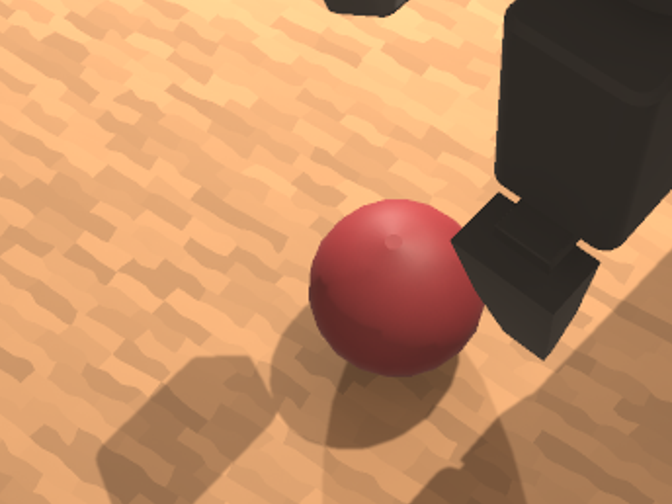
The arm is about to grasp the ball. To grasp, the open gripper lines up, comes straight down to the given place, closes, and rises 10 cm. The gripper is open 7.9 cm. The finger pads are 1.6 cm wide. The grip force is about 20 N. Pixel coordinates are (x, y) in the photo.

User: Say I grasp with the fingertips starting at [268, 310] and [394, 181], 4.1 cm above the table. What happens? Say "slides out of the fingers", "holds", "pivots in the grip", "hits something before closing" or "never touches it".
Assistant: slides out of the fingers
